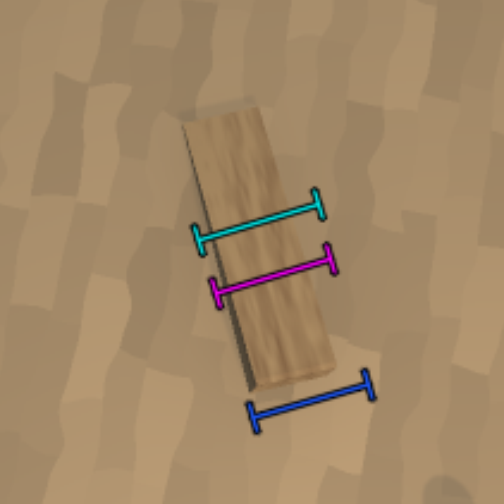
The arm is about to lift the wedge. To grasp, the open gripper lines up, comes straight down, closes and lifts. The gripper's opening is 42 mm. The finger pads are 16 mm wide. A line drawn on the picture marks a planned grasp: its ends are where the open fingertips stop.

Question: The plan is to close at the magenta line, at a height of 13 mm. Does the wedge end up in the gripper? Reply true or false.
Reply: true
